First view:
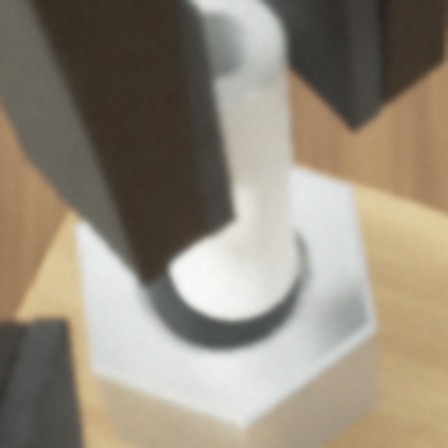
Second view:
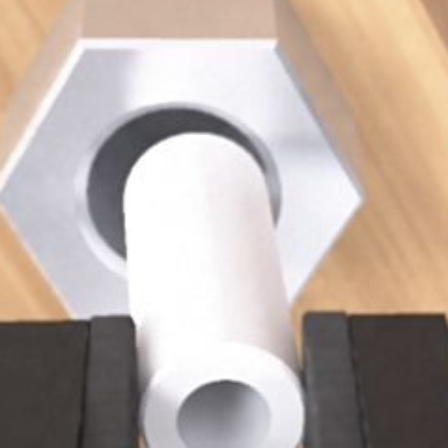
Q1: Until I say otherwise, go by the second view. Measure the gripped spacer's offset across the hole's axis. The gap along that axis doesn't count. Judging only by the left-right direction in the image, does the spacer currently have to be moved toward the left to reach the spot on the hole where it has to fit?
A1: Yes

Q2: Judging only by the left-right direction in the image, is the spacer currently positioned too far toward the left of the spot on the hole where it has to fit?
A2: No

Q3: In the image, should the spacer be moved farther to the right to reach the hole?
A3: No

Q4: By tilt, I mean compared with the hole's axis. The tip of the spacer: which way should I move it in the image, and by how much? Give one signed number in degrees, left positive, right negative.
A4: -2.6°

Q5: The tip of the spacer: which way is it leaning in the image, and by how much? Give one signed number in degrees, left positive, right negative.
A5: 2.6°

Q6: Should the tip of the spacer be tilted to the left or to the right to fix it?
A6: The tip should be tilted to the right.
